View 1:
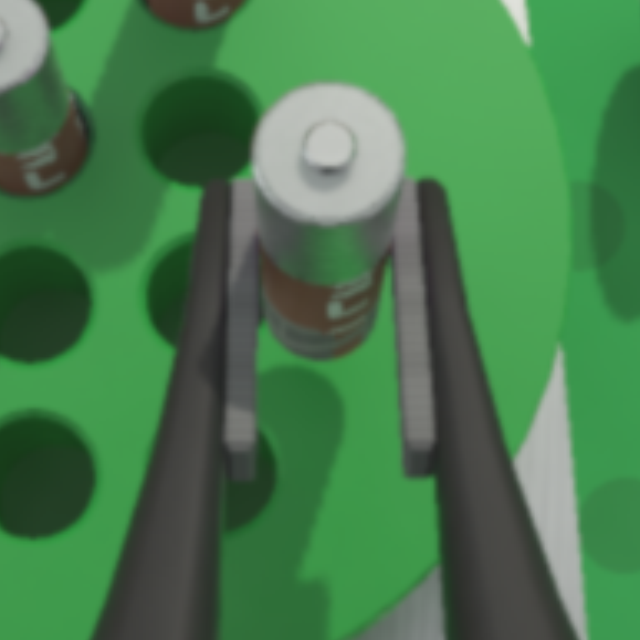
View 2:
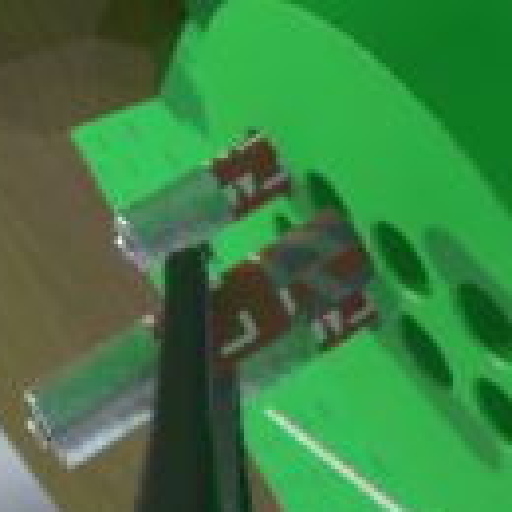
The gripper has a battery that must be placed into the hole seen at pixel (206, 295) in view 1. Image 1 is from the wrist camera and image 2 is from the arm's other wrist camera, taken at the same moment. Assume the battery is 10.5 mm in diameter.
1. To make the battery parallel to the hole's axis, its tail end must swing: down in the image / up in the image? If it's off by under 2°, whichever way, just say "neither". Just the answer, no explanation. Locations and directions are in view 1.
neither

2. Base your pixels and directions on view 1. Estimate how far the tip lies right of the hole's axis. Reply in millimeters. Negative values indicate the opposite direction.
10.9

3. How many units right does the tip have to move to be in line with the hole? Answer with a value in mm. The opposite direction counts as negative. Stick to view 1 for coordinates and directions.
-10.9

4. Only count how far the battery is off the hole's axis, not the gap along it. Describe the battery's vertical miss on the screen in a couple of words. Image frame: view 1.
Too far down

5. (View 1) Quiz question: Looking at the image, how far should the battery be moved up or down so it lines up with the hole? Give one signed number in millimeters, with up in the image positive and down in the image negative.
+3.1 mm

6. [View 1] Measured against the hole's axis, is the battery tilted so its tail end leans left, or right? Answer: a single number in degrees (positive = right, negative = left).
0
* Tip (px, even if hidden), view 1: [321, 306]
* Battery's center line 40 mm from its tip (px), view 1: [328, 169]
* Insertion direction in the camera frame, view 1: [0.02, 0.41, 0.91]
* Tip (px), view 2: [350, 244]
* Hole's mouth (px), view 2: [400, 262]
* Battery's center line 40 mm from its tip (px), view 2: [74, 411]
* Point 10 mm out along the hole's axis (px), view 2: [340, 299]
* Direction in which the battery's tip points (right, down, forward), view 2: [0.85, -0.47, 0.24]
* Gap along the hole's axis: 8.1 mm
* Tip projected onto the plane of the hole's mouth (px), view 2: [402, 212]
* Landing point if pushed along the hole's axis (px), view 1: [319, 326]

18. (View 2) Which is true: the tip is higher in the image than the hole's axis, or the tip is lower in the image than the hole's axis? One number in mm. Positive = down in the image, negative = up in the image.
-5.3

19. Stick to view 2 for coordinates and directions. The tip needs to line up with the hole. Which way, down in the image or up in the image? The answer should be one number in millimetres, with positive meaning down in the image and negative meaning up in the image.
5.3

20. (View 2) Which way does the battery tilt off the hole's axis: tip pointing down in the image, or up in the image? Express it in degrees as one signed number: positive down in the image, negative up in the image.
0
